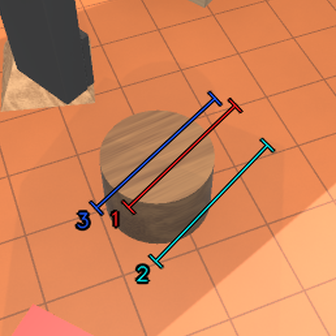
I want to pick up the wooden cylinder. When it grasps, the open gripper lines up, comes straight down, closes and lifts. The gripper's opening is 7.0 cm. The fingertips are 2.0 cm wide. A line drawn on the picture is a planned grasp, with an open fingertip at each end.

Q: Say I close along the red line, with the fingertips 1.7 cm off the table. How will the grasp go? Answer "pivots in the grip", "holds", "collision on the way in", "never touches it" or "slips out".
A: collision on the way in
